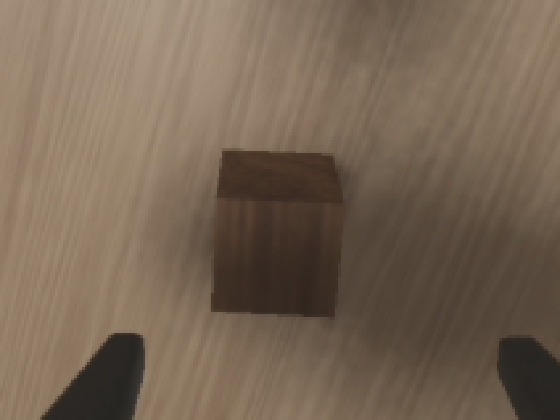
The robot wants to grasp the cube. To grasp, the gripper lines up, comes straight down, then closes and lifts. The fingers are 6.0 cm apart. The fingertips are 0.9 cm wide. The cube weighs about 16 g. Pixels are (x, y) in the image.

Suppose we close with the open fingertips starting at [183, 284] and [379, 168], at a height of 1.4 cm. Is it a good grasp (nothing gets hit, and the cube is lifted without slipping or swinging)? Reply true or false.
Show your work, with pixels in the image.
Way in: clear.
The fingers overlap it by 1.6 cm from their tips.
Width at the pads: 4.0 cm
Once gripped, the pads press on it about 10° from head-on.
Weight: about 16 g
Center of mass: [275, 228], 0.1 cm horizontally from the middle of where it's gripped
The pads can hold that.
Answer: true
